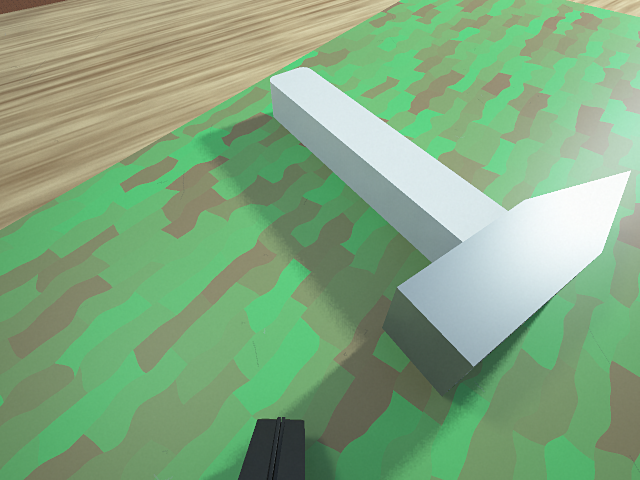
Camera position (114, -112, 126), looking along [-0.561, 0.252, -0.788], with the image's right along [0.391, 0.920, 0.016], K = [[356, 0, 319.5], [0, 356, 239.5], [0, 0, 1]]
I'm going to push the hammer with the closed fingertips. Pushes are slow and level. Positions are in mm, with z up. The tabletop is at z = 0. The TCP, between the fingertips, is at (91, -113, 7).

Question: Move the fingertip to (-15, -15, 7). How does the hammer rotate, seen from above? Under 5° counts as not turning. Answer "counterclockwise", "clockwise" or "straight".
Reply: clockwise

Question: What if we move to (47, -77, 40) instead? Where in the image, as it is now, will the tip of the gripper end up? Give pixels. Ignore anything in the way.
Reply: (334, 220)

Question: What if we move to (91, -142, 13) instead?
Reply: (173, 473)
